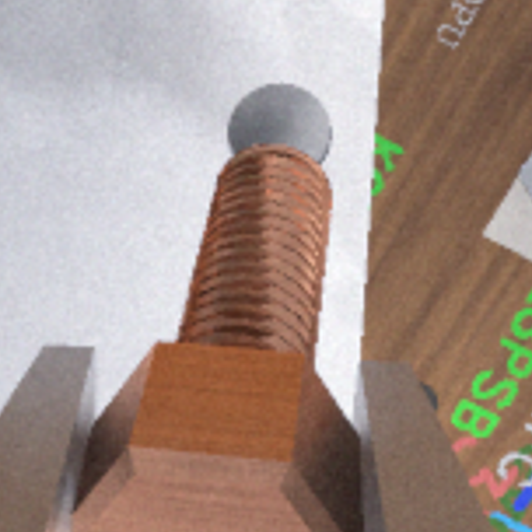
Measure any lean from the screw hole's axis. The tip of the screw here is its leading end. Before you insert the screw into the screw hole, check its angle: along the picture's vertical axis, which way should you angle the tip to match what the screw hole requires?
Down
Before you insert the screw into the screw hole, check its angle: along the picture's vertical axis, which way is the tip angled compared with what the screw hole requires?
Up
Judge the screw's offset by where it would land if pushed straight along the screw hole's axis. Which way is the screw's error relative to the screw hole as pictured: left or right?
Left
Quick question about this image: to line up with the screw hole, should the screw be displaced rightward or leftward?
It should be displaced rightward.
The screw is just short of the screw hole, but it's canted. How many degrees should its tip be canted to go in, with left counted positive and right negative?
+6°
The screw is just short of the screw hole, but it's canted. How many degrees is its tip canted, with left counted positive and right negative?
-6°
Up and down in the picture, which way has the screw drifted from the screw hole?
Up
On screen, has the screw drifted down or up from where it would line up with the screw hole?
Up
